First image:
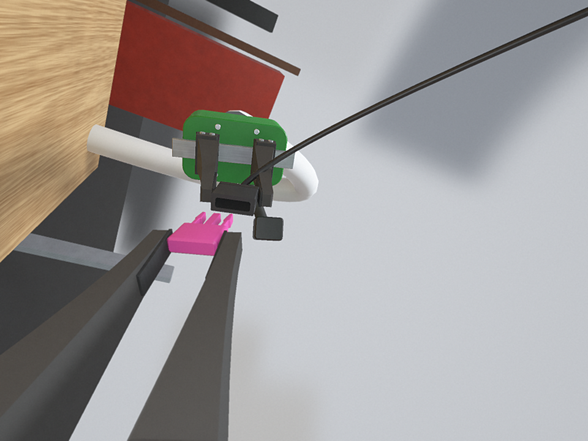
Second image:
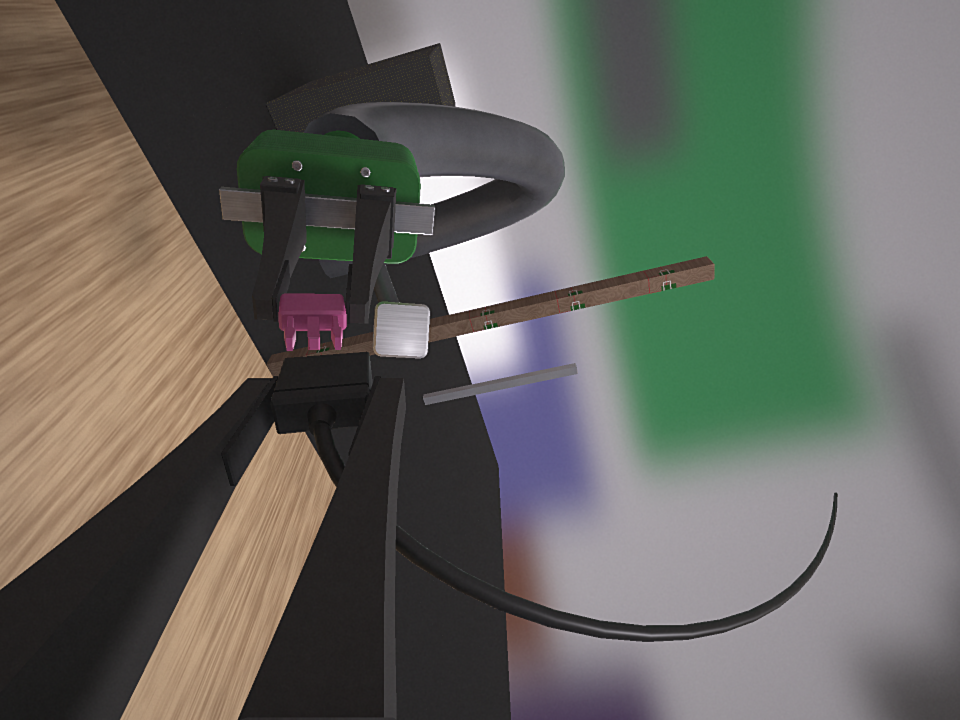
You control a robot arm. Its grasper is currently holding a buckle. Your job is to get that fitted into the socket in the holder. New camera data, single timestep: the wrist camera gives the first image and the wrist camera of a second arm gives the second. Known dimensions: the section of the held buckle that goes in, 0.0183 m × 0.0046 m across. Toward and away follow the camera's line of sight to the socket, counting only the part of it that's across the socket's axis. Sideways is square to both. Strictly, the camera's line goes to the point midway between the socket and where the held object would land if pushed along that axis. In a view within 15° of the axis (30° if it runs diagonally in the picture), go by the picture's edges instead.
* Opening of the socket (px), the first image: (232, 204)
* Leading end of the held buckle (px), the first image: (217, 216)
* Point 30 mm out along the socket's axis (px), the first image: (222, 226)
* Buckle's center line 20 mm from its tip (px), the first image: (204, 232)
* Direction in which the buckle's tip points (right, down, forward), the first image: [0.11, -0.39, 0.91]
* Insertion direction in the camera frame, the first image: [0.00, -0.39, 0.92]
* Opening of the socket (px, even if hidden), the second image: (329, 370)
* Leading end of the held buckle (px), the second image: (314, 344)
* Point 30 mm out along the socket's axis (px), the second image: (335, 328)
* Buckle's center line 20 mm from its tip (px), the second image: (313, 318)
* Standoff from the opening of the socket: 14 mm
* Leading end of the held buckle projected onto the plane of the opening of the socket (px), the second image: (309, 364)
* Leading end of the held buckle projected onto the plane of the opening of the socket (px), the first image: (222, 207)
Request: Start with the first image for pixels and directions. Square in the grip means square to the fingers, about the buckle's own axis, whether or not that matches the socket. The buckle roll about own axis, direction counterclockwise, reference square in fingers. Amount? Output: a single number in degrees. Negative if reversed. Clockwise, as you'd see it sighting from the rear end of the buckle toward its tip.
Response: 0
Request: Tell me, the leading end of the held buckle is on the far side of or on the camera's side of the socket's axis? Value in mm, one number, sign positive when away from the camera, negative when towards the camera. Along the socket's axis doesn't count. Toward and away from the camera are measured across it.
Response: +4
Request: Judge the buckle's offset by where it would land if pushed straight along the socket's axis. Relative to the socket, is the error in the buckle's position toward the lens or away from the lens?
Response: Away from the lens
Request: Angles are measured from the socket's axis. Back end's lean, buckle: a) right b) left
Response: b
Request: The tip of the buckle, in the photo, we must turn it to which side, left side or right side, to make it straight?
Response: left
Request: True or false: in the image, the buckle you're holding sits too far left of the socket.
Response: True
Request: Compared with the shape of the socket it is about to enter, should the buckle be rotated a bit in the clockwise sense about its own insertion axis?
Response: Yes
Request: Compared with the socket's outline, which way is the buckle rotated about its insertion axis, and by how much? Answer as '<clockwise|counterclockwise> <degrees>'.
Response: counterclockwise 7
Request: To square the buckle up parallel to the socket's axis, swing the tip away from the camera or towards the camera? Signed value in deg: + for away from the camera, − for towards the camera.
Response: +3
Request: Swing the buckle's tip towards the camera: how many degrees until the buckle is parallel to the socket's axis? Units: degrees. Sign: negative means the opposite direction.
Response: -3
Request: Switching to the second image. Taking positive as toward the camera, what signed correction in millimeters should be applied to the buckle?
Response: -1 mm
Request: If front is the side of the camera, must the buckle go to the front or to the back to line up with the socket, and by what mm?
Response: To the back, 1 mm.
